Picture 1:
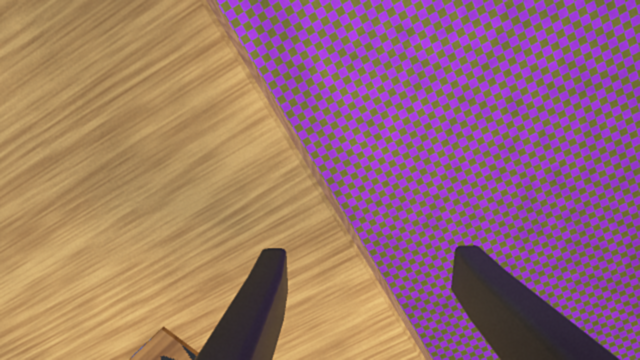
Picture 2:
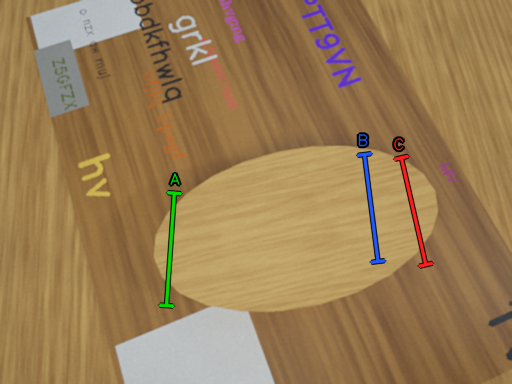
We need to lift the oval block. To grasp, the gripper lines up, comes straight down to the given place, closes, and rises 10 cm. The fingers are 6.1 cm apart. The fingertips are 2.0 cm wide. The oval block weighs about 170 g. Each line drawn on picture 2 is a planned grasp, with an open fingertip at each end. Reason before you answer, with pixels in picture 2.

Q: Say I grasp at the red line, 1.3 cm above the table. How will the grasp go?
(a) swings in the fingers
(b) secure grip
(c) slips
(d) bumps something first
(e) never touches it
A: Open fingertips: (401, 157) and (425, 264)
Way in: clear.
The fingers overlap it by 2.0 cm from their tips.
They meet a corner or a slope.
That's too steep for friction to hold.
Answer: c
